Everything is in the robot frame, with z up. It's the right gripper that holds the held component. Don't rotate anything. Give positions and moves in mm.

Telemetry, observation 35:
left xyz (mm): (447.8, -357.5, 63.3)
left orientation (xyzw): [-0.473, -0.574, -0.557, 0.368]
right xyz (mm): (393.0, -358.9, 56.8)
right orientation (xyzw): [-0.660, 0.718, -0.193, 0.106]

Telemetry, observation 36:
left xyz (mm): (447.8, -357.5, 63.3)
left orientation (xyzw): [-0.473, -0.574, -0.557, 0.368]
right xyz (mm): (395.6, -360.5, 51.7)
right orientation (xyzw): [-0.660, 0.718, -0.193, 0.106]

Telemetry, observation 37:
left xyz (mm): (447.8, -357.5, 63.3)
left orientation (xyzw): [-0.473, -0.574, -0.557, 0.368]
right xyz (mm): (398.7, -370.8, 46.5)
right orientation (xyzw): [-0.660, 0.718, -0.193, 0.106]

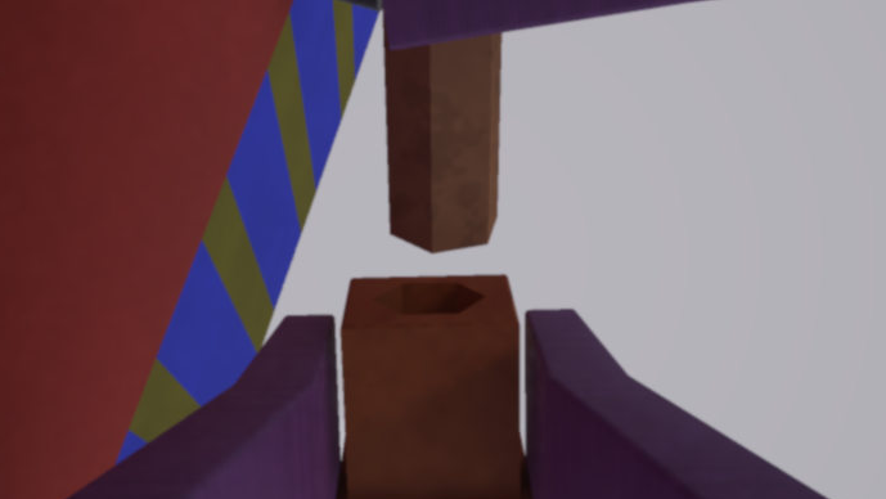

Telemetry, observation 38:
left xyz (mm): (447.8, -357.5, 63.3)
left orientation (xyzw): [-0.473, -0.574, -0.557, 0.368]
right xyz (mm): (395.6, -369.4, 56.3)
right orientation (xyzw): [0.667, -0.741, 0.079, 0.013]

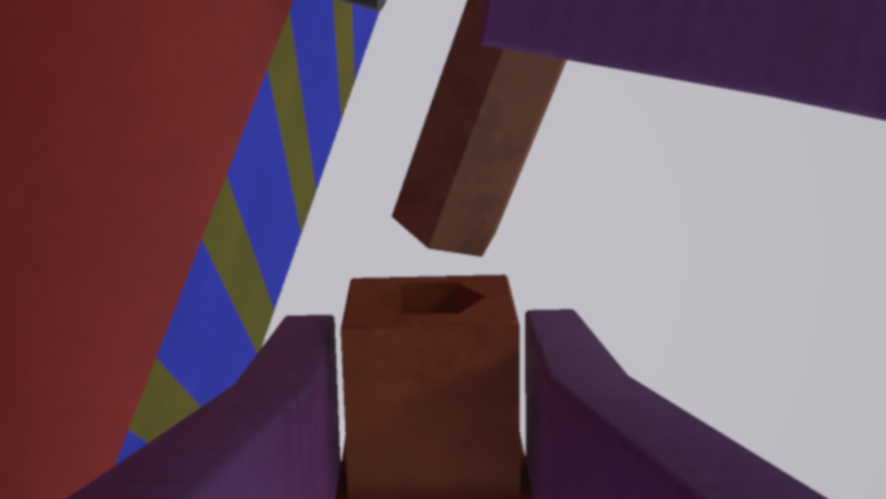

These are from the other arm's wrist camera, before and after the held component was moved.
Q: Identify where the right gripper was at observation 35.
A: (393.0, -358.9, 56.8)

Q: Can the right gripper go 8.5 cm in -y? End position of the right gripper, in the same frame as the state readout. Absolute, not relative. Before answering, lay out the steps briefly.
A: Now at (395.6, -369.4, 56.3)
Move by (0.0, -85.0, 0.0)
x: 395.6 + 0.0 = 395.6
y: -369.4 - 85.0 = -454.4
z: 56.3 + 0.0 = 56.3
Final answer: (395.6, -454.4, 56.3)
